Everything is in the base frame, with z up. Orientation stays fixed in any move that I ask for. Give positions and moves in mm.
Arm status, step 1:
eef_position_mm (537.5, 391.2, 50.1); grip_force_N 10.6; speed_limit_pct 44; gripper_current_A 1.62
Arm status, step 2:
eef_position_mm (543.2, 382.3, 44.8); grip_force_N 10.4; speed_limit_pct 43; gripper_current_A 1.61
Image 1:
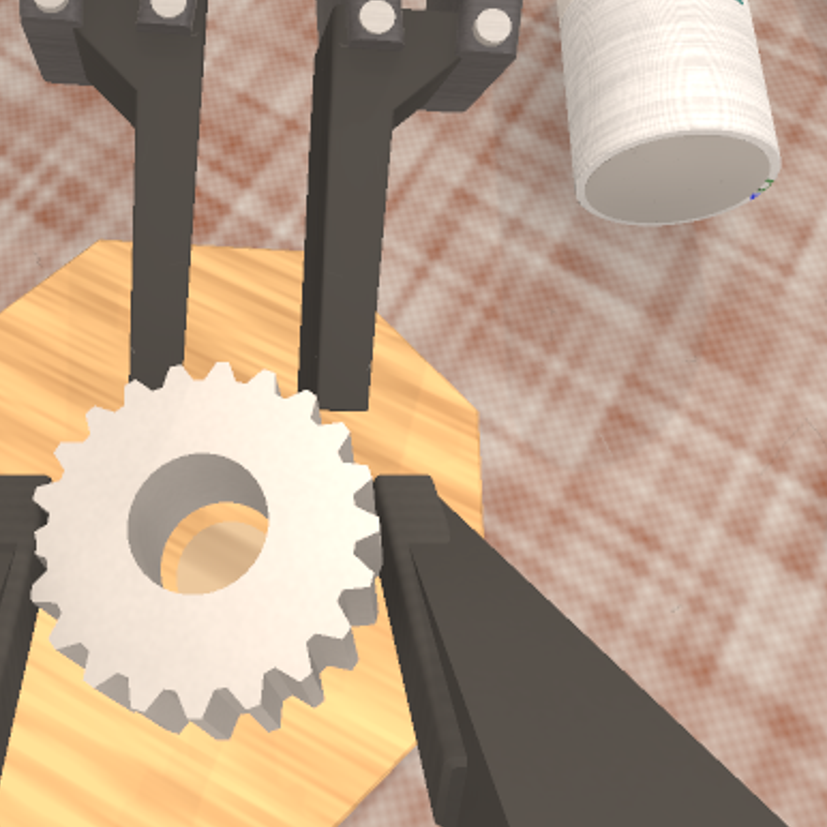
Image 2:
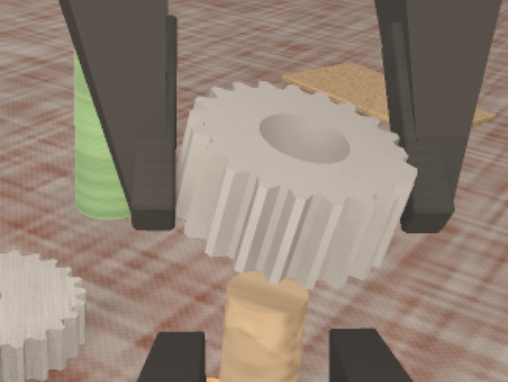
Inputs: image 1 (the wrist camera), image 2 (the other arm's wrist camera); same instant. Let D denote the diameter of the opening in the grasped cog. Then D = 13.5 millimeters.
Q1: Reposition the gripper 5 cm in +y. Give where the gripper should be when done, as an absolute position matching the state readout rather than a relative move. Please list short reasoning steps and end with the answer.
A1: Now at (543.2, 382.3, 44.8)
Move by (0.0, 50.0, 0.0)
x: 543.2 + 0.0 = 543.2
y: 382.3 + 50.0 = 432.3
z: 44.8 + 0.0 = 44.8
Final answer: (543.2, 432.3, 44.8)
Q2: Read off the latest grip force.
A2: 10.4 N
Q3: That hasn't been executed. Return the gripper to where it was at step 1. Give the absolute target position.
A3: (537.5, 391.2, 50.1)
